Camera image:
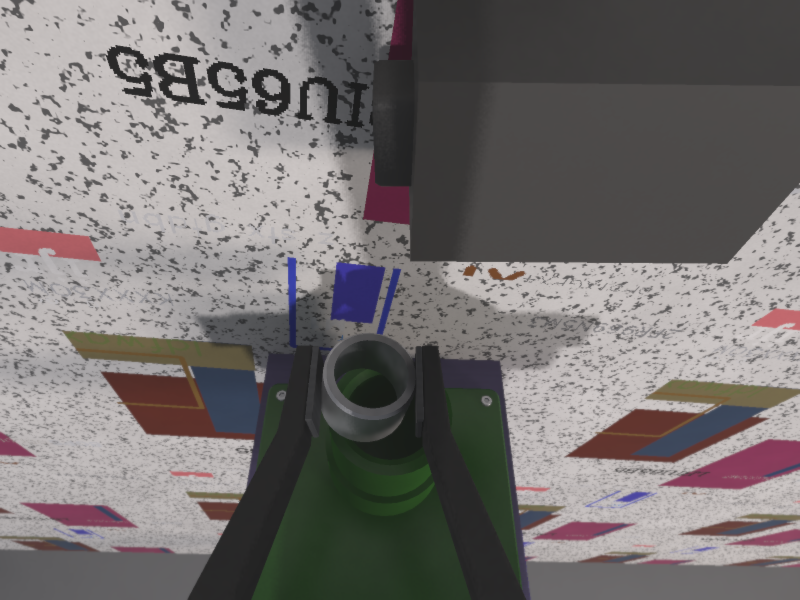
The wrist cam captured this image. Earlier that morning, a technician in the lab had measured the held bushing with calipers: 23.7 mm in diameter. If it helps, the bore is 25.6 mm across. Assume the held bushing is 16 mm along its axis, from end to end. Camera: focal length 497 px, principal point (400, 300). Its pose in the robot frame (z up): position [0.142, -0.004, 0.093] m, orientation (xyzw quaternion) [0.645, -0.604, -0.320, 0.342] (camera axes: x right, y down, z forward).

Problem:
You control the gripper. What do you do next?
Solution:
Swing the held bushing's rear end 7° left, pivoting on its leading end. Move the held bushing 7.6 mm right and 1.0 mm towards the camera. Then push it straight in.
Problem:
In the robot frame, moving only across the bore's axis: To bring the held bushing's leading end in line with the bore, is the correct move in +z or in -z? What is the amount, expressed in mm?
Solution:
+z, 1.3 mm
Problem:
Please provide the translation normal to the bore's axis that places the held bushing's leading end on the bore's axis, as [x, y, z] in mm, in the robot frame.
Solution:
[0.0, -7.5, 1.3]
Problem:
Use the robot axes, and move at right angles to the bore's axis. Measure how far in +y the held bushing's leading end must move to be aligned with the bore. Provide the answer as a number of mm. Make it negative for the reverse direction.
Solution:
-7.5
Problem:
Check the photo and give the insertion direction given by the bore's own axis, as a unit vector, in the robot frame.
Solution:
[-1.00, 0.00, 0.00]
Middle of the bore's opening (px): (390, 411)
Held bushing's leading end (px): (363, 399)
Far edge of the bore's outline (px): (392, 370)
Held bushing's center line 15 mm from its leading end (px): (371, 374)
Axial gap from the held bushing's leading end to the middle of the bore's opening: 5.3 mm
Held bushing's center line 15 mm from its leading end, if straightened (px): (364, 375)
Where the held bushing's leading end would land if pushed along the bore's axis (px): (363, 406)
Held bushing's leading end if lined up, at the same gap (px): (391, 404)
